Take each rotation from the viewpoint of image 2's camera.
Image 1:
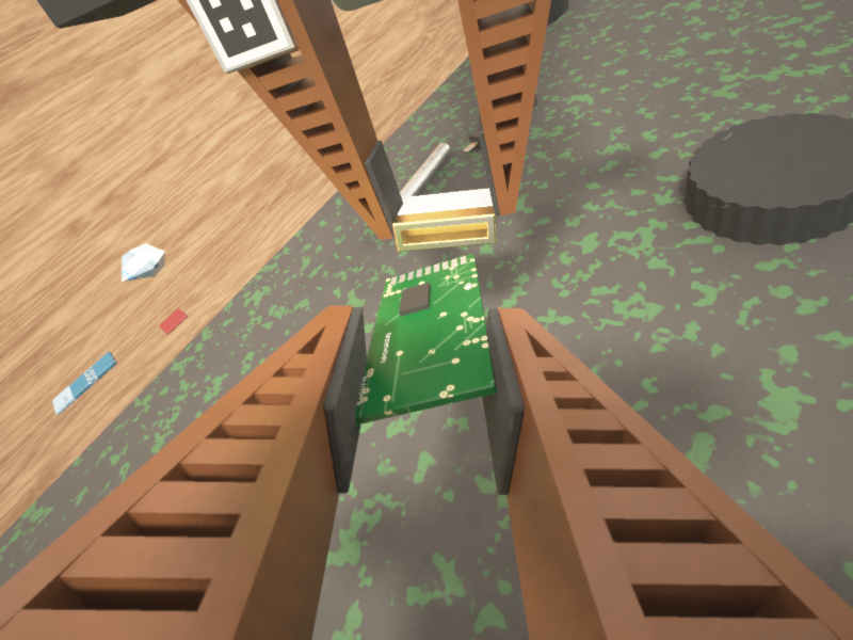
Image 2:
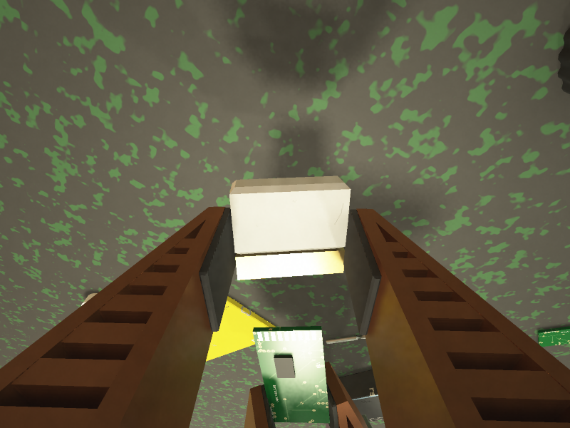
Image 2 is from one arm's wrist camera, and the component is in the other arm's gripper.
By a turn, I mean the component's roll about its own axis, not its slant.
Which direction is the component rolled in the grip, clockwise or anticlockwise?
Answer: Clockwise

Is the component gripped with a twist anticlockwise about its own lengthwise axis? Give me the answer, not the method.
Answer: No
